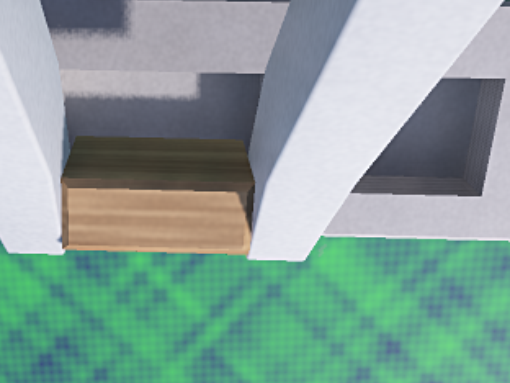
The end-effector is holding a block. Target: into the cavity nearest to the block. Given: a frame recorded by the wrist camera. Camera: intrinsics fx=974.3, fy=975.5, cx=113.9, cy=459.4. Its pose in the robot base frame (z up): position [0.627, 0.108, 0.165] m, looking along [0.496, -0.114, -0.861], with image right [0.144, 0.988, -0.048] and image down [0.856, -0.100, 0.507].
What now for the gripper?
It's lined up and straight, so slide it straight in.

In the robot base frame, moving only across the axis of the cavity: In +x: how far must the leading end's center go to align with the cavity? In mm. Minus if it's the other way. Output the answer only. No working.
-1.2

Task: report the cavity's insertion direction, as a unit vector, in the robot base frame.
[0.00, 0.00, -1.00]

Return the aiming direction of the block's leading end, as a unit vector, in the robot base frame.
[0.00, 0.00, -1.00]
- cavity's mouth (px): (159, 131)
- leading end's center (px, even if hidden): (158, 168)
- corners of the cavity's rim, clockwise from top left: (56, 69), (267, 73), (257, 190), (58, 185)
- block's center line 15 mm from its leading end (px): (157, 202)
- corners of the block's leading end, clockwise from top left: (83, 141), (235, 144), (231, 194), (83, 190)
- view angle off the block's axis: 13.7°
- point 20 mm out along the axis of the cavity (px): (158, 168)
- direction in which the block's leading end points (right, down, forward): [0.05, -0.50, 0.86]
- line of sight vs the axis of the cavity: 11.9°

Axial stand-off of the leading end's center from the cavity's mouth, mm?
Can't tell exactly when looking along the axis: roughly 12 to 27 mm. A look from the side would help.
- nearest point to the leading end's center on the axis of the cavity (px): (158, 158)
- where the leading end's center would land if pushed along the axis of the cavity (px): (159, 141)
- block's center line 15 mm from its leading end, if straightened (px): (156, 202)
